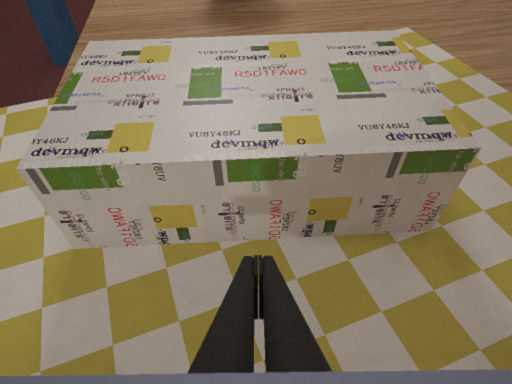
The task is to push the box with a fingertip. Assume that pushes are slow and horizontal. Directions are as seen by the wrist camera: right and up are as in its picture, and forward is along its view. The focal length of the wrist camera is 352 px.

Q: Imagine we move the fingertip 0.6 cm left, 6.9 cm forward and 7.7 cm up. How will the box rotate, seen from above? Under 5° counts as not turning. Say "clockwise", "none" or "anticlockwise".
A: none
